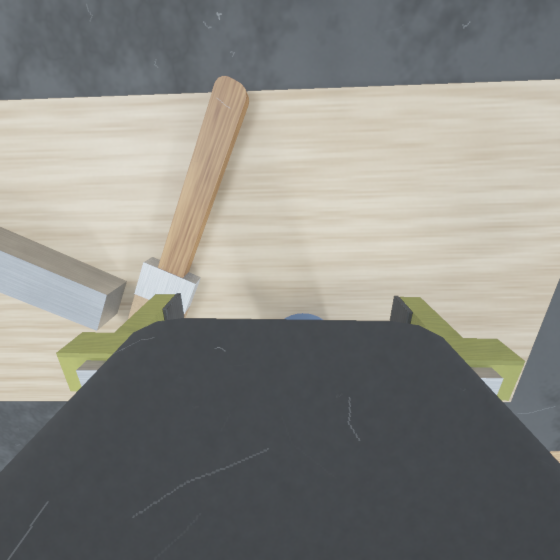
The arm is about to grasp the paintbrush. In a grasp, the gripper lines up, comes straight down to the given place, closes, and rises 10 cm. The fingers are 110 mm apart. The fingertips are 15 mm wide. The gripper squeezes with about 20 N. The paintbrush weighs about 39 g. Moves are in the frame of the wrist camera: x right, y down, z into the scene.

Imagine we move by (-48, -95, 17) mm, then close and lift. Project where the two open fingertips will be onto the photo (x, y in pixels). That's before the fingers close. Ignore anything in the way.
(112, 143) and (297, 143)

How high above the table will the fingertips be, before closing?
7 mm

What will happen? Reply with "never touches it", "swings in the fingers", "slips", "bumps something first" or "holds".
holds
